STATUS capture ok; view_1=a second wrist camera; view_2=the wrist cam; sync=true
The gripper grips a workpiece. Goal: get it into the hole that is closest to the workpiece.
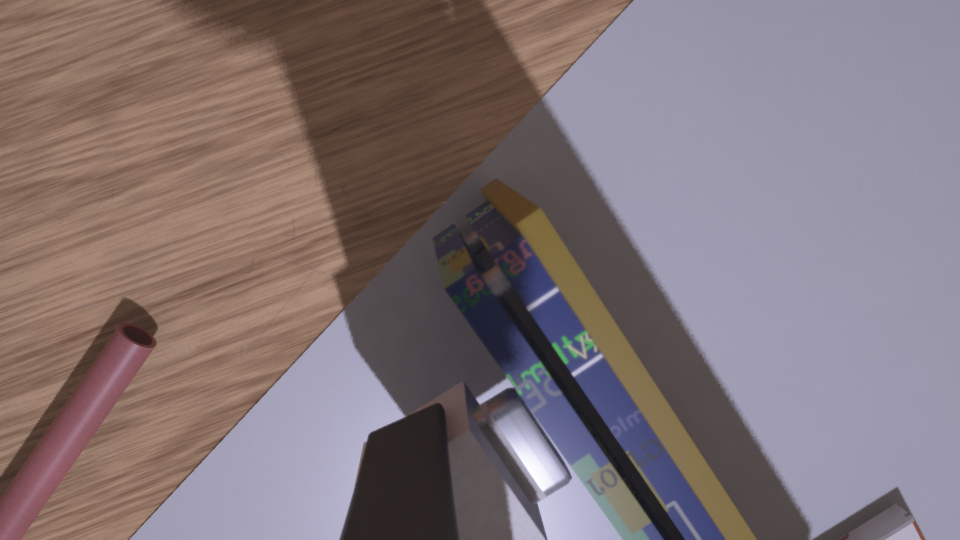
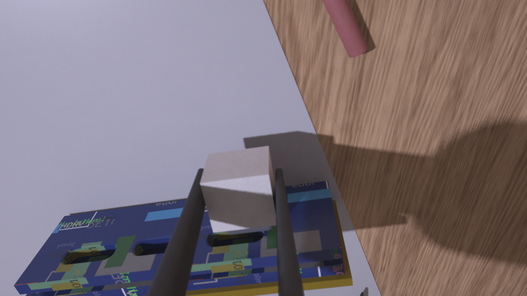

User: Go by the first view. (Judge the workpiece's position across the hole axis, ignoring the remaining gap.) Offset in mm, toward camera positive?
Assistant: 1.8 mm
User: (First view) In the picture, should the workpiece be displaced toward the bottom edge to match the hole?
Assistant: Yes
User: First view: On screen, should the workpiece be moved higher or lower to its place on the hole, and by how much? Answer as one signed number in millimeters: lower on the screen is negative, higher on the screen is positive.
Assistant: -7.4 mm
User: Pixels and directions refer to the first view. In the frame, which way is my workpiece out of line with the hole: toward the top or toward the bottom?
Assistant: top
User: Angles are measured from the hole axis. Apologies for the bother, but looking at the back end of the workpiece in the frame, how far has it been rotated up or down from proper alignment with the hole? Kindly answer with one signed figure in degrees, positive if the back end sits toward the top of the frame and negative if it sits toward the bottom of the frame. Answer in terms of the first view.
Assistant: +2°
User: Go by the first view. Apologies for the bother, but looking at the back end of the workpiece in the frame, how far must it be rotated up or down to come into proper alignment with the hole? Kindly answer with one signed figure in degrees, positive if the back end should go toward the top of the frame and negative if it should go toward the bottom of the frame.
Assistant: -2°
